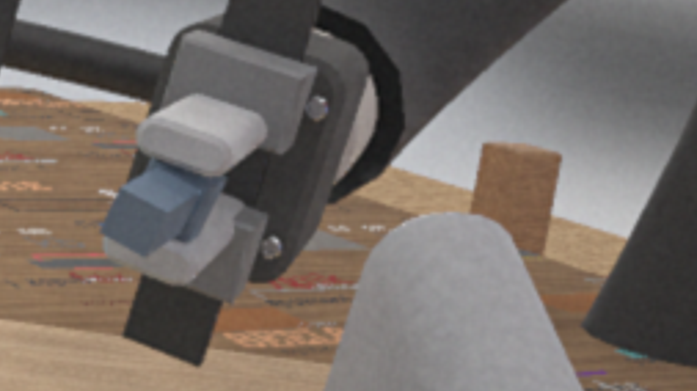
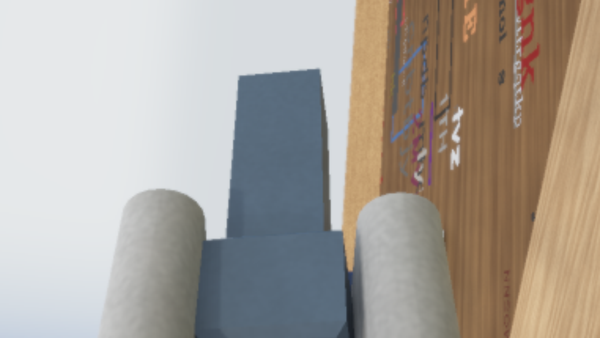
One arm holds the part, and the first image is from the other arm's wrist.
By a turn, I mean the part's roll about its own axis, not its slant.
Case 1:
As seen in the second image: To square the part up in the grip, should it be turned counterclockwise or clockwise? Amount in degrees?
Clockwise, 8°
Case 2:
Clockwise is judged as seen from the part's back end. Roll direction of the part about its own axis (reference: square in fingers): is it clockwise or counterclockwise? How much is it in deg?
Counterclockwise, 8°
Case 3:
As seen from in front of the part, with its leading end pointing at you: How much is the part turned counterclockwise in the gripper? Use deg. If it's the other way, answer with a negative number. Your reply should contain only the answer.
-8
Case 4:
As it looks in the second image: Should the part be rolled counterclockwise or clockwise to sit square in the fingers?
Clockwise
